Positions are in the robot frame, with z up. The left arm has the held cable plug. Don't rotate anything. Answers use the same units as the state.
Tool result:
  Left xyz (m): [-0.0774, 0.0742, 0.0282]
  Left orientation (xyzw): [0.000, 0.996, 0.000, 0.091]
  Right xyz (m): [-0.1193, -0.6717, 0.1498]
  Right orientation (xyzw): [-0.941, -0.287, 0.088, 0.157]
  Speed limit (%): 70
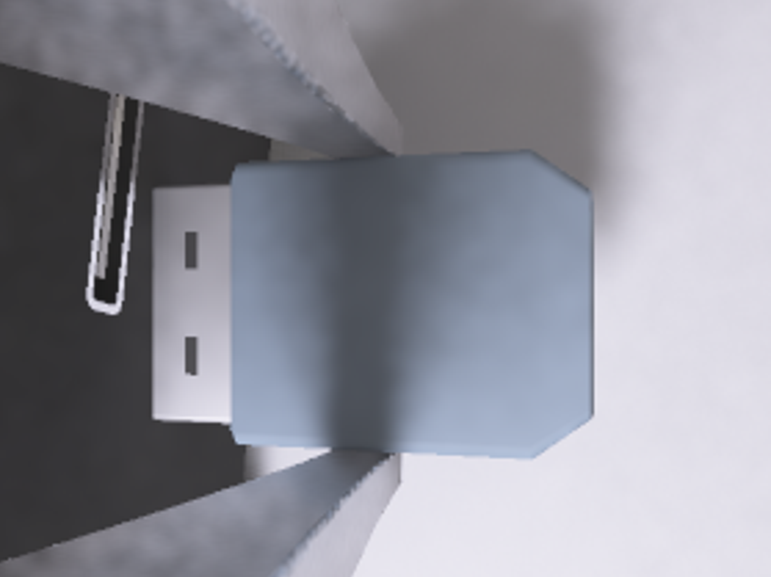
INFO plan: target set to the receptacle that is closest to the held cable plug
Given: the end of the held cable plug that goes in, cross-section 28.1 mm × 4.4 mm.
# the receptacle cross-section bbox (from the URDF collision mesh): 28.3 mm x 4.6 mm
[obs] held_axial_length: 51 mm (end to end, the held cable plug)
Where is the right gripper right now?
[-0.1193, -0.6717, 0.1498]
